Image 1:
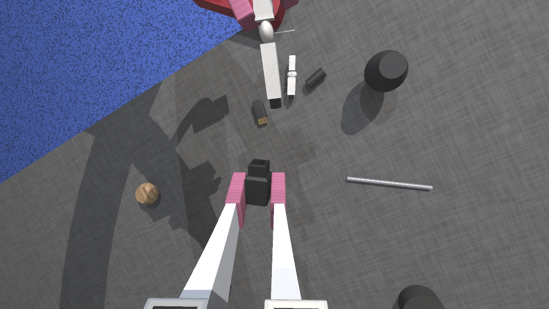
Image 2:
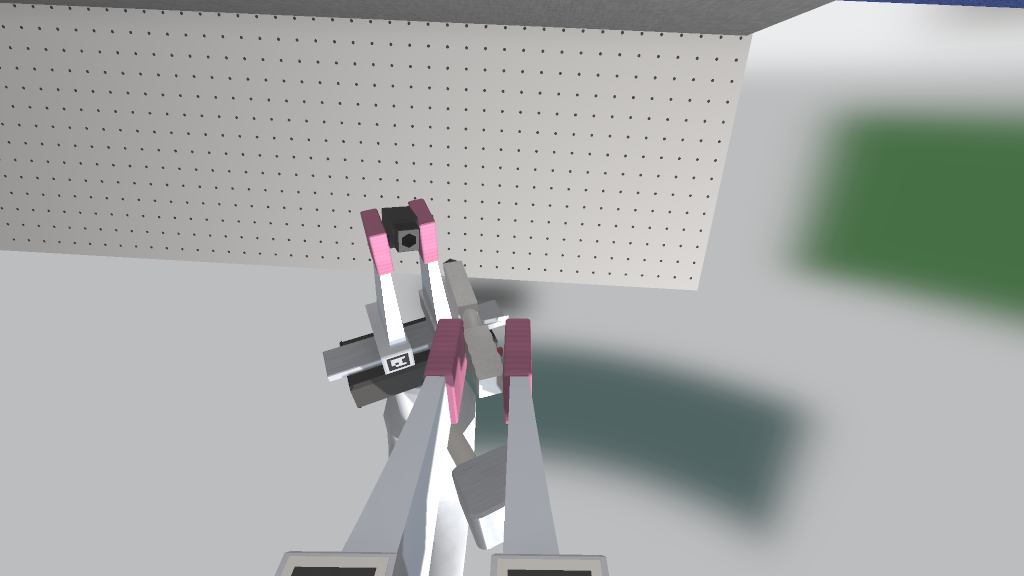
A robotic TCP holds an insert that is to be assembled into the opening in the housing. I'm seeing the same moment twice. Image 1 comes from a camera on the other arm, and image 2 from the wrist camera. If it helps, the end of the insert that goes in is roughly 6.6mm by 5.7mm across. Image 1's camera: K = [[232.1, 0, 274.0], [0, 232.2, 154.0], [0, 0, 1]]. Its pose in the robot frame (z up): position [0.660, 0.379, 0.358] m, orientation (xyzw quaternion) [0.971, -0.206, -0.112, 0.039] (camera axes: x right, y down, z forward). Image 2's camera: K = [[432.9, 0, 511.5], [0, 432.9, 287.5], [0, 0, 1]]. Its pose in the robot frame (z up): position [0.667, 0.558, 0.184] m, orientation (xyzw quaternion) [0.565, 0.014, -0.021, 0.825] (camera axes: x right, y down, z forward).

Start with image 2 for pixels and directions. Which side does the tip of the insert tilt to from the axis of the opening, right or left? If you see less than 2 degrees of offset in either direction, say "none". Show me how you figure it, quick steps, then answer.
Tip at (450, 264)
50 mm back along its center line: (483, 360)
If it were straight, that would be at (507, 340)
The difference has a component of 24.5 px left
At about 3.14 px/mm, that's 24.5 / 3.14 = 7.8 mm
Its tail end leans asin(7.8 / 50) = 9° that way, so its tip points right
=> right
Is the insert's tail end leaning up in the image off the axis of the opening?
no
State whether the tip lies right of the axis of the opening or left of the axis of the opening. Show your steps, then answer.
Tip at (450, 264), opening at (409, 240)
Gap along the axis ≈ 30.2 mm
Pushed straight in, it lands at (426, 233)
Its miss has a component of 18.6 px right
Scale that way ≈ 2.27 px/mm
Offset = 18.6 / 2.27 = 8.2 mm
=> right
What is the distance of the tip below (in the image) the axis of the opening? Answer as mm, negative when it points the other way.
-1.7
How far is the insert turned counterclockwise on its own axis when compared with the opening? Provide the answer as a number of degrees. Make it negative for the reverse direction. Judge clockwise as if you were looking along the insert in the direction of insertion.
+8
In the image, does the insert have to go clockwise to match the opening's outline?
Yes.
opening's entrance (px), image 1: (259, 162)
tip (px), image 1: (276, 107)
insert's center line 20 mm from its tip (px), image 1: (271, 66)
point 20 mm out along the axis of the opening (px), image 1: (259, 126)
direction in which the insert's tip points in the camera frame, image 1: [0.13, 0.91, 0.40]
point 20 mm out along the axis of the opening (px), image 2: (422, 261)
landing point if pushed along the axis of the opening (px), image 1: (274, 162)
